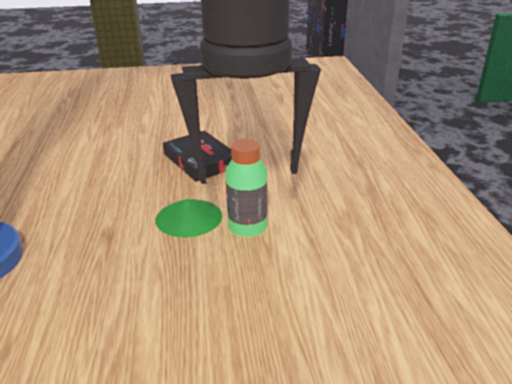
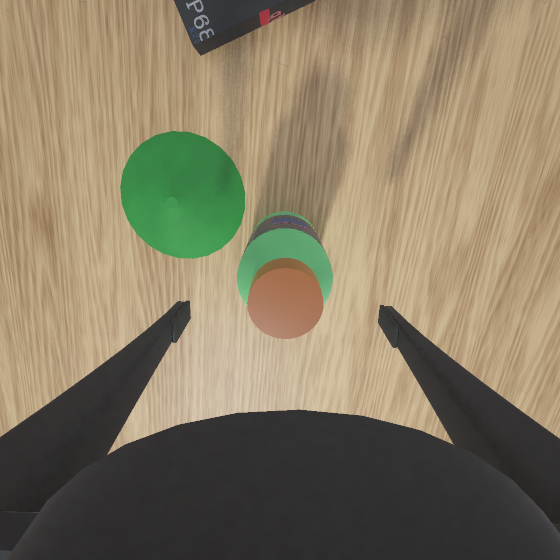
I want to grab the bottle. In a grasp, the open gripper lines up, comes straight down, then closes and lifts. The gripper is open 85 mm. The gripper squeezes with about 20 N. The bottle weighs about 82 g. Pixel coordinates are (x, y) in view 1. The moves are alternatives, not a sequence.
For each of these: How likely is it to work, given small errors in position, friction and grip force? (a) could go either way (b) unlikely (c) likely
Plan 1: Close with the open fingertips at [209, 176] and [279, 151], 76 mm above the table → c
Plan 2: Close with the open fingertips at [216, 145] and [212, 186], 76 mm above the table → b
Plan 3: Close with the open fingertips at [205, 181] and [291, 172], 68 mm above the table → a
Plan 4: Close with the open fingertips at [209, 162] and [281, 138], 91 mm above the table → c
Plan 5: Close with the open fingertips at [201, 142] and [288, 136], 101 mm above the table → b
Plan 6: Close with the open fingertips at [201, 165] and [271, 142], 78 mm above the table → b
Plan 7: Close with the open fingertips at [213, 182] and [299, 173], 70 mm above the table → b
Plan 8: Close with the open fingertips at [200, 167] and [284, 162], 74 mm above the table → c
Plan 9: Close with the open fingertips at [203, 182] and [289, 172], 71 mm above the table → b
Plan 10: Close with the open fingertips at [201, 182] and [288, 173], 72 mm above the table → b
